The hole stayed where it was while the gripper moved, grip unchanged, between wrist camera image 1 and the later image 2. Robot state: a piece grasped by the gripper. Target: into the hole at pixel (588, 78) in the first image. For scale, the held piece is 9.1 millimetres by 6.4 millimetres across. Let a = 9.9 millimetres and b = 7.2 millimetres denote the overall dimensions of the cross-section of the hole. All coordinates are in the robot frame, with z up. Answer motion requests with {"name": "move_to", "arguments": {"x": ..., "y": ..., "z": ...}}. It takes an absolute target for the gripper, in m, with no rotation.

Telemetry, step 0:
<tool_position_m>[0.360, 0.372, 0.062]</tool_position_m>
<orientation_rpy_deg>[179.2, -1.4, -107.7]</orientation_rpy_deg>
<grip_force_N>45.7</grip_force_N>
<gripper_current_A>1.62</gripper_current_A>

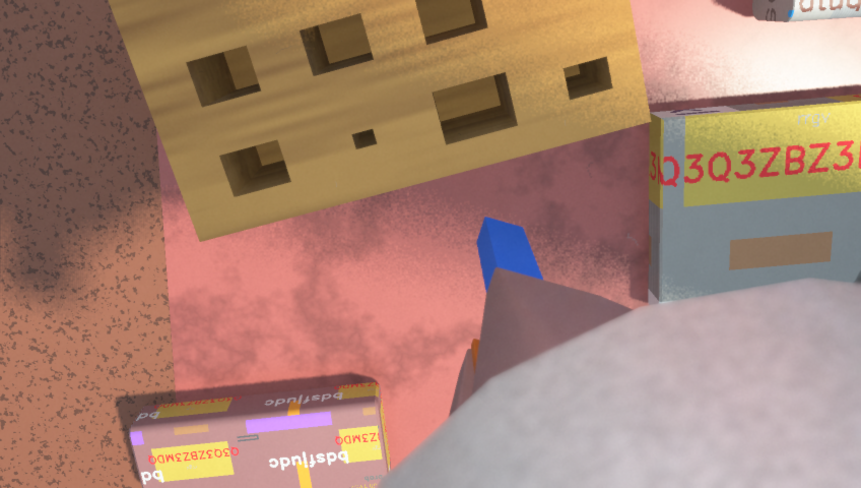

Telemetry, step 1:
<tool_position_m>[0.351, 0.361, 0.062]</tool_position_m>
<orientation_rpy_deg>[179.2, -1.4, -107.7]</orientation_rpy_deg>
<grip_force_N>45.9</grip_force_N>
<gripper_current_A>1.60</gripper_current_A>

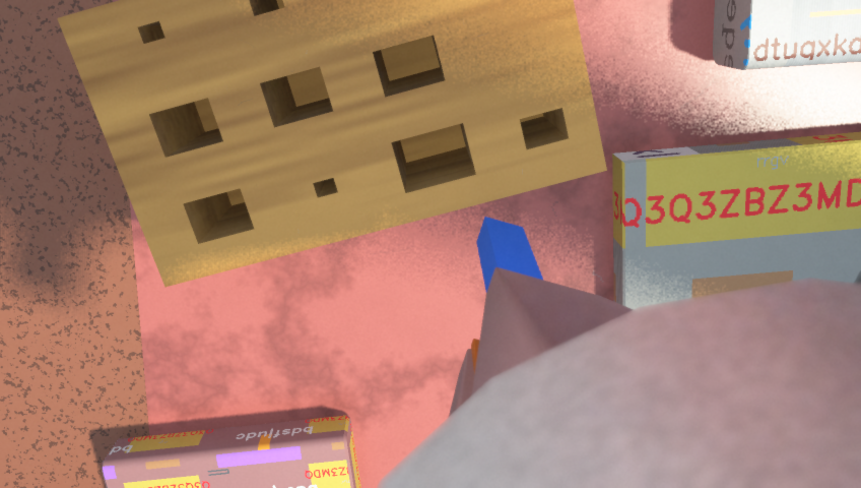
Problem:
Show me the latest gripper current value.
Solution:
1.60 A

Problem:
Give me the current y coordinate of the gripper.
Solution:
0.361 m

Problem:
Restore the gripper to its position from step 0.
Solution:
{"name": "move_to", "arguments": {"x": 0.360, "y": 0.372, "z": 0.062}}
